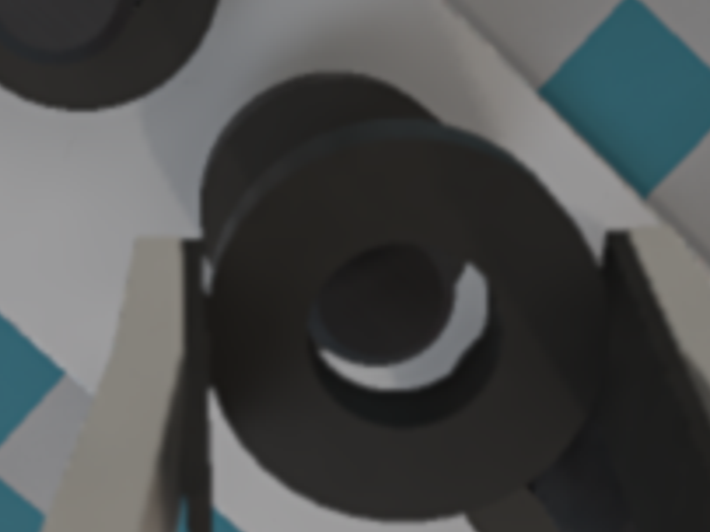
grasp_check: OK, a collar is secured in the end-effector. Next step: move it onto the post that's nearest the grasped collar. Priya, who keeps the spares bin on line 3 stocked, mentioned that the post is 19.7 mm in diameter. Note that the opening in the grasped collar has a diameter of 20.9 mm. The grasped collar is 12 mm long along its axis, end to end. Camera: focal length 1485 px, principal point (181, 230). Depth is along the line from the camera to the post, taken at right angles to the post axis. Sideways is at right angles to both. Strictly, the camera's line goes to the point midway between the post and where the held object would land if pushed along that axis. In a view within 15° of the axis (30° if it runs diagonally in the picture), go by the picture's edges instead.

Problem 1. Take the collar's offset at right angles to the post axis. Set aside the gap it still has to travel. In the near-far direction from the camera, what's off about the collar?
It's too near the camera.

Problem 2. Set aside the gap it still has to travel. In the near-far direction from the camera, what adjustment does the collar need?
Move it farther from the camera.

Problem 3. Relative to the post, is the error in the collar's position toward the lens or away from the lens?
Toward the lens

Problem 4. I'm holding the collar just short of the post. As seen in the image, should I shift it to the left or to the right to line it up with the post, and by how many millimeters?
To the left, 1 mm

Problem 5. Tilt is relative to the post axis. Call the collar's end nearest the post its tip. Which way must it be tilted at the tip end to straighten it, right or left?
left

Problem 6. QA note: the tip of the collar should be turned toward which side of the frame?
Left
